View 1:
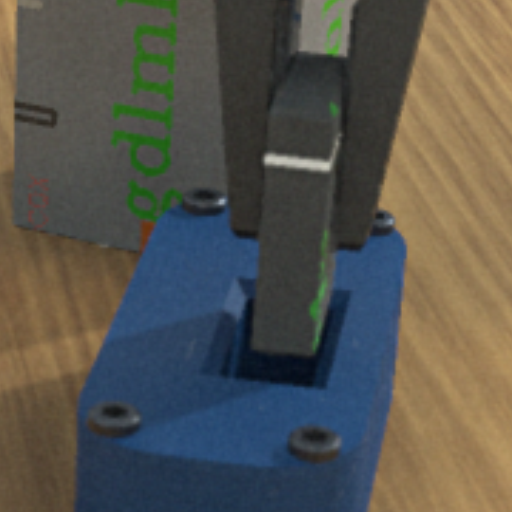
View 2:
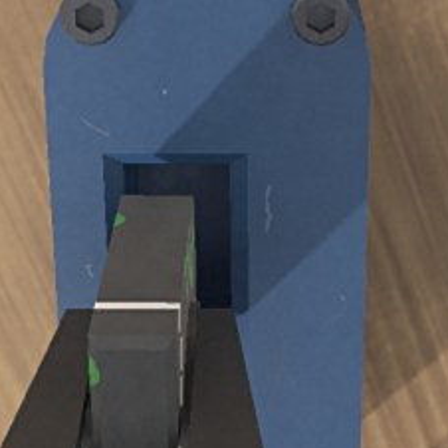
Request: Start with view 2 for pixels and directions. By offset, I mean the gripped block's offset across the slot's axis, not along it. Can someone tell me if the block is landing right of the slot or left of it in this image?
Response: It's landing left of it.
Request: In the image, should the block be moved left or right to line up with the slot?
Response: Right
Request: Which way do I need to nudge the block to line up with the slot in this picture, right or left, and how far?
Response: Right, 2 mm
